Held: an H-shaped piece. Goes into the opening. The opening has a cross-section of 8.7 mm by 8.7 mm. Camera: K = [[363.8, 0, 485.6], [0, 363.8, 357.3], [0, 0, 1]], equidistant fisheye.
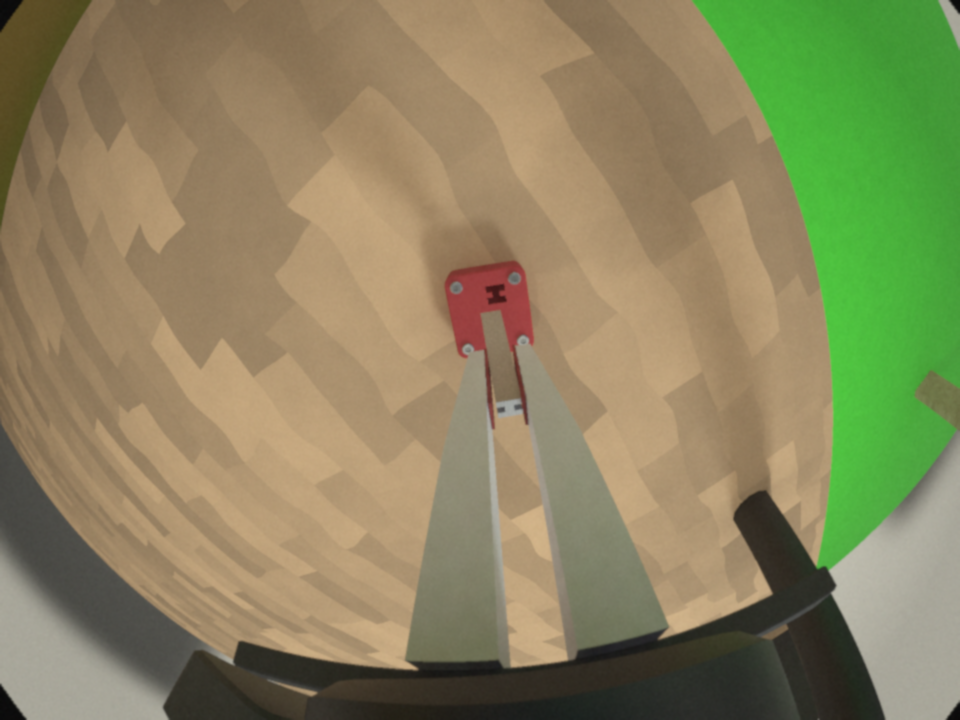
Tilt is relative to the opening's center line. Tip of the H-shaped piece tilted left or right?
Left
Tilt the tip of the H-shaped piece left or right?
Right
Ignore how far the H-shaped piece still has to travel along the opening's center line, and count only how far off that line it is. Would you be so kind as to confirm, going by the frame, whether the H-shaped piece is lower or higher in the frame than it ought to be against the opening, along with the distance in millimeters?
Lower, 6.4 mm
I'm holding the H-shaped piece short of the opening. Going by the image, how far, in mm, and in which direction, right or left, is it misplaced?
2.4 mm, left
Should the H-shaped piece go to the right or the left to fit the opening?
It should go to the right.
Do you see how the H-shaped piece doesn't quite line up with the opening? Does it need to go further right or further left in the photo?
It needs to go further right.
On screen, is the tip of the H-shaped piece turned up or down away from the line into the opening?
up
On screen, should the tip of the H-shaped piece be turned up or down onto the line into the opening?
down
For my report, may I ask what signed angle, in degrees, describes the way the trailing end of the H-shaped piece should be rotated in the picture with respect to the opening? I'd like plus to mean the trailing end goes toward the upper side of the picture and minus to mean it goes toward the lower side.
+20°
